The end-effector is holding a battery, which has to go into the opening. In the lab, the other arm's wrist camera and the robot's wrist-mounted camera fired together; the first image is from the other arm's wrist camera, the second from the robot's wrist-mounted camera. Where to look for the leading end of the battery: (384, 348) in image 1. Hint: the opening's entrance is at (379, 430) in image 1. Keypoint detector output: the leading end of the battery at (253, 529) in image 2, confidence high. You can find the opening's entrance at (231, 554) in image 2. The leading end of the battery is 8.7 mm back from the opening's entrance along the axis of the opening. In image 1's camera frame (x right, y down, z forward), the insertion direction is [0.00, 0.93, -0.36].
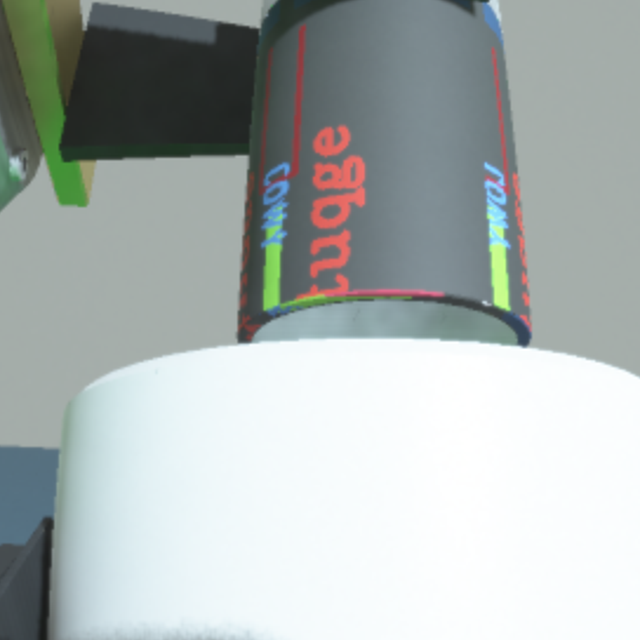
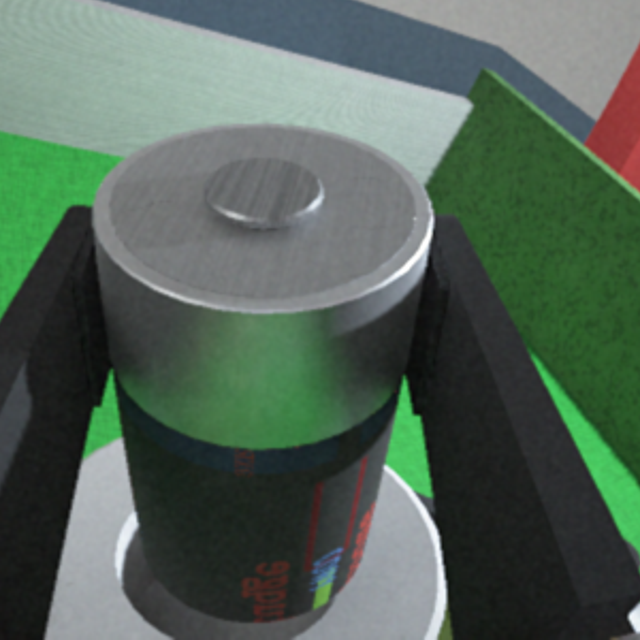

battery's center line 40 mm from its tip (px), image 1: (380, 62)
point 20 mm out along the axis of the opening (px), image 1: (378, 267)
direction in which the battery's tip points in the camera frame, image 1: [0.00, 0.93, -0.36]
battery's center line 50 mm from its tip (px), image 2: (260, 283)
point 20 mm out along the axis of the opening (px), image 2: (230, 488)
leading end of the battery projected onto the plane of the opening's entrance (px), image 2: (252, 555)
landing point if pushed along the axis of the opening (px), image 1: (385, 424)
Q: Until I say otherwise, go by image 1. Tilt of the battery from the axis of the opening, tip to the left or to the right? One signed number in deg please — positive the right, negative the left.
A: 0
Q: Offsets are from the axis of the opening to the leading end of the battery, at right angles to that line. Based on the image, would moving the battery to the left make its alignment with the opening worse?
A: No
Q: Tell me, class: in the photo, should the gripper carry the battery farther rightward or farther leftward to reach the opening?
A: It should carry it farther leftward.
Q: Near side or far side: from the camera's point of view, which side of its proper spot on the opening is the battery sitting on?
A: Near side
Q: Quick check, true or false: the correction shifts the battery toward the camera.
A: False
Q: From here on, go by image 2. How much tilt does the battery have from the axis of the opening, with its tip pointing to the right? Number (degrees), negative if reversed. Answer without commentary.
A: 0
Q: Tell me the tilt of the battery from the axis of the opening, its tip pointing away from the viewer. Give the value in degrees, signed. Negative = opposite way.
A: 0
